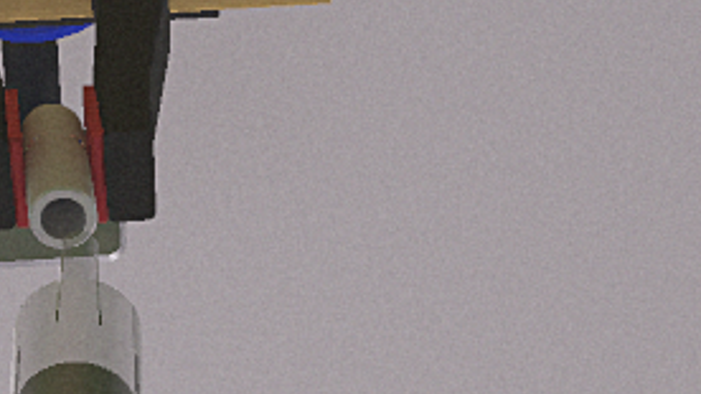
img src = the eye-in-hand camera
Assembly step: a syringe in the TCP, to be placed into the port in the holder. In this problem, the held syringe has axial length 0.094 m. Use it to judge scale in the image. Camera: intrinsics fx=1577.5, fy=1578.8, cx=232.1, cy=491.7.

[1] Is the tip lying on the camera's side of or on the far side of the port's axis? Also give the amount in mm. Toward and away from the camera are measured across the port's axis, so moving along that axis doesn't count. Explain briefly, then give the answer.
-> Tip at (80, 245), port at (63, 219)
Gap along the axis ≈ 12.4 mm
Pushed straight in, it lands at (74, 204)
Its miss has a component of 13.5 px towards the camera
Scale that way ≈ 6.45 px/mm
Offset = 13.5 / 6.45 = 2.1 mm
Answer: 2.1 mm to the camera's side
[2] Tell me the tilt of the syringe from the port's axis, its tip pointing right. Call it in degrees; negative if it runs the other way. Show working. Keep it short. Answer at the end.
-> Tip at (80, 245)
30 mm back along its center line: (77, 376)
If it were straight, that would be at (96, 363)
The difference has a component of 21.2 px left
At about 8.38 px/mm, that's 21.2 / 8.38 = 2.5 mm
Its back end leans asin(2.5 / 30) = 5° that way, so its tip points right
Answer: 5
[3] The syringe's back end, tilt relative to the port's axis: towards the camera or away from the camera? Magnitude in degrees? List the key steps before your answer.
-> If it were straight, the syringe would be seen about 28° from end-on
It's seen about 31° from end-on
Its back end leans 31 - 28 = 3° away from the camera, so its tip points towards the camera
Answer: 3° away
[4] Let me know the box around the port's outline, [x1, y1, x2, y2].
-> [40, 197, 86, 239]
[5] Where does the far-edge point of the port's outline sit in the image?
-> (66, 239)
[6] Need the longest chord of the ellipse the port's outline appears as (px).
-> 46
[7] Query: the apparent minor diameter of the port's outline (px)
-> 42
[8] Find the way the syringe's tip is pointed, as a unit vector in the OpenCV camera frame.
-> [-0.06, -0.64, 0.76]
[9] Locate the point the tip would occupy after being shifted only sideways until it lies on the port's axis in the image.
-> (68, 260)
